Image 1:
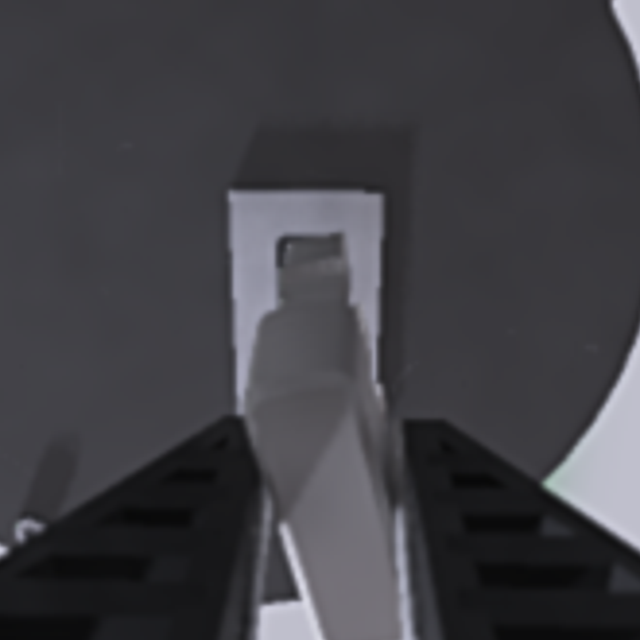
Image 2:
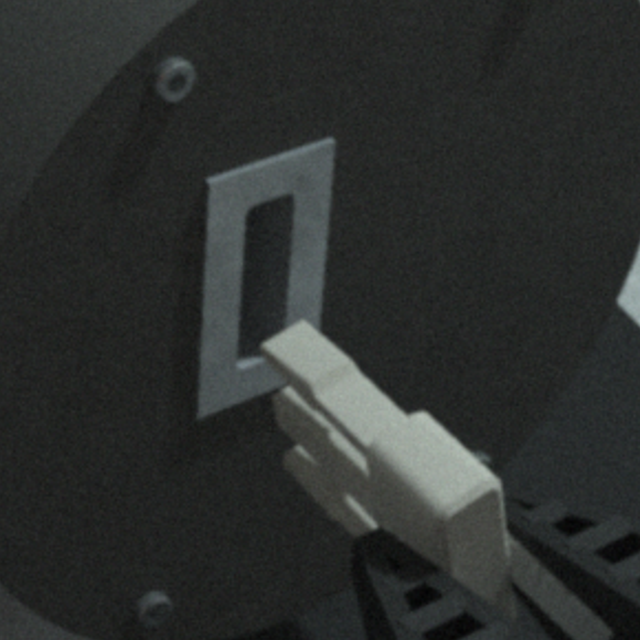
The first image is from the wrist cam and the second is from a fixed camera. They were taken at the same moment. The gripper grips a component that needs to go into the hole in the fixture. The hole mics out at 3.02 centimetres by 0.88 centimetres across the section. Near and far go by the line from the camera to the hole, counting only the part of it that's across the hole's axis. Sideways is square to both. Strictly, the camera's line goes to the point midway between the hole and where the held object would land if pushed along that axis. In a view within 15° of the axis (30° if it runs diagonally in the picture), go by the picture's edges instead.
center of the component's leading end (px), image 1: [338, 325]
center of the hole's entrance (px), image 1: [306, 327]
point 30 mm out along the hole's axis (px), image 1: [297, 436]
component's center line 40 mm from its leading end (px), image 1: [336, 512]
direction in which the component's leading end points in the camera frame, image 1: [0.02, -0.47, 0.88]
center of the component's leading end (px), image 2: [294, 394]
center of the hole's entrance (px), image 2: [265, 282]
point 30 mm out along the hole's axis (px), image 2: [386, 396]
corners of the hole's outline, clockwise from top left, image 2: [245, 208], [295, 190], [283, 352], [235, 371]
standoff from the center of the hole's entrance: 15.5 mm
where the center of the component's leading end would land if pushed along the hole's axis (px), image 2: [235, 336]
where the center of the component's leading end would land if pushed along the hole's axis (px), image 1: [338, 278]
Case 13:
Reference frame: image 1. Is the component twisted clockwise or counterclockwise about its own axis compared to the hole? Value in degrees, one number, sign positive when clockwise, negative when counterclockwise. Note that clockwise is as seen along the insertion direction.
-13.6
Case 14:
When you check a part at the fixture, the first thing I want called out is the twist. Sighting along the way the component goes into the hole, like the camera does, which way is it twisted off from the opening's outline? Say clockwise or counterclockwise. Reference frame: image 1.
counterclockwise
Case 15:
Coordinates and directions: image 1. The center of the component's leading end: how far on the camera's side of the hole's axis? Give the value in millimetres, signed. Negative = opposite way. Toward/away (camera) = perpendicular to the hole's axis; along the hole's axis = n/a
8.4
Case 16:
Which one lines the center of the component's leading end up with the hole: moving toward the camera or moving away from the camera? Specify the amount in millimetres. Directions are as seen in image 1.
away, 8.4 mm
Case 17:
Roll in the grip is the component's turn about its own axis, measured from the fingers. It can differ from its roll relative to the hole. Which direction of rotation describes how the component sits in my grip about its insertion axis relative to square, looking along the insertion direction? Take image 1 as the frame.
Counterclockwise
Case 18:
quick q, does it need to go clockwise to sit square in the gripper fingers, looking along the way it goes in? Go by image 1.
yes
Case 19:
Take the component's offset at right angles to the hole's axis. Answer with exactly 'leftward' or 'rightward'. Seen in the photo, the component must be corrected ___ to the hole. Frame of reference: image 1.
leftward
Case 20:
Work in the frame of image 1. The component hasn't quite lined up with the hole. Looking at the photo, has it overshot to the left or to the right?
It has overshot to the right.
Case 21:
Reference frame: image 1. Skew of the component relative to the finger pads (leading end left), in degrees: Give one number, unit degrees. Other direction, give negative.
0.0
